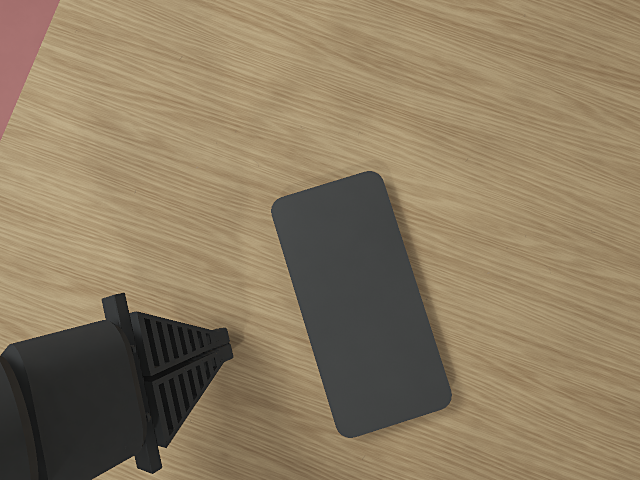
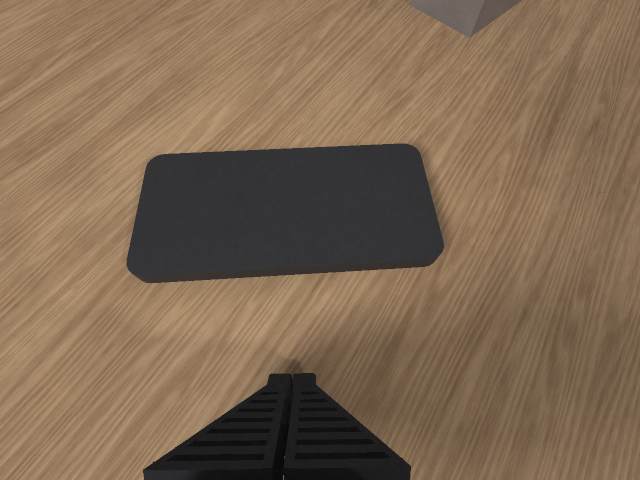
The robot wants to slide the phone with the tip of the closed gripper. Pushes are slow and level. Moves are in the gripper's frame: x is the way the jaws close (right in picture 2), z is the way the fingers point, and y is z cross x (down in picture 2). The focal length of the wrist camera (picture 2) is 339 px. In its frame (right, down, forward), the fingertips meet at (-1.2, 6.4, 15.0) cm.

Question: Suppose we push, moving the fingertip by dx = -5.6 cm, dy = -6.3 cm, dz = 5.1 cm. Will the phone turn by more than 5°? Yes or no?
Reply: Yes

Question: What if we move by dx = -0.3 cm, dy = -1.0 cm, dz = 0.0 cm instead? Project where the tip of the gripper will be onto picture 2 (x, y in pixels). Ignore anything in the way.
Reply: (284, 366)

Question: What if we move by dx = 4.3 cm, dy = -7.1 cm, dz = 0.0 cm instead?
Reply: (398, 226)

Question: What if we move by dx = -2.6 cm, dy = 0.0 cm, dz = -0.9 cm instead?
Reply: (229, 401)
